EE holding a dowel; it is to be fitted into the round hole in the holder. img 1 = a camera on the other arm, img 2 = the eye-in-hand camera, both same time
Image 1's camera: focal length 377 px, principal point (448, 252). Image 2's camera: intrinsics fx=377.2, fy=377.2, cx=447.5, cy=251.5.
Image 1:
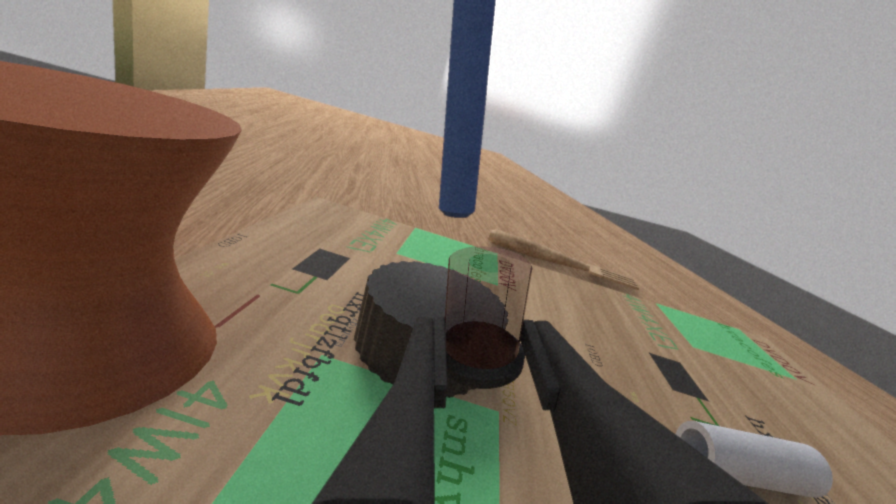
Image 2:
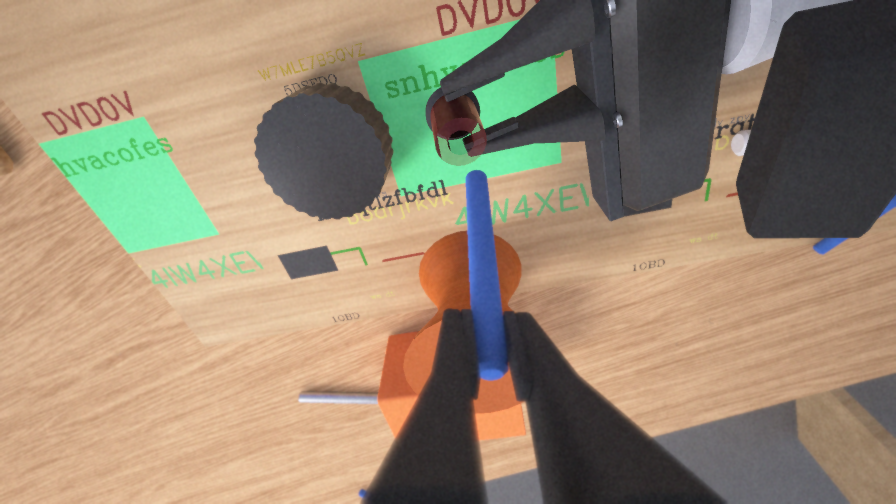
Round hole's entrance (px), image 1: (490, 262)
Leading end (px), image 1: (456, 215)
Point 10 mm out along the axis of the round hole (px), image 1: (495, 213)
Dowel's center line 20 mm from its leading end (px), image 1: (466, 95)
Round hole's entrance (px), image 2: (461, 142)
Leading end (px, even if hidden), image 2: (476, 176)
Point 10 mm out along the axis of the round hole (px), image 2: (465, 159)
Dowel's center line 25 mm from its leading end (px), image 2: (480, 232)
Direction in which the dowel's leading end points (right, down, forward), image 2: [0.01, -0.71, 0.70]
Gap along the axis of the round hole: 9.5 mm
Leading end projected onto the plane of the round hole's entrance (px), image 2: (471, 160)
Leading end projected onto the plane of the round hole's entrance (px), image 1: (452, 263)

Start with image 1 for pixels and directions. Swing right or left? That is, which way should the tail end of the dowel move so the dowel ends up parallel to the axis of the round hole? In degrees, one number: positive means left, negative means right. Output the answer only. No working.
0

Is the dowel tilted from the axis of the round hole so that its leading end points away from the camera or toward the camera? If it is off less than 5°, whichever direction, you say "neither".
Toward

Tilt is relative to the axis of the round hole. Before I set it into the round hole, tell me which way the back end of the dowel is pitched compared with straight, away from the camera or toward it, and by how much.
Away from the camera by 7°

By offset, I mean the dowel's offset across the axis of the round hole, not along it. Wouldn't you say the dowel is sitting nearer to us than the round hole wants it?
Yes

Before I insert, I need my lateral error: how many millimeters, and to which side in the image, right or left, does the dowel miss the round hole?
7.1 mm, left

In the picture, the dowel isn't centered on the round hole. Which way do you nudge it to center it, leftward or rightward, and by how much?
Rightward, 7.1 mm
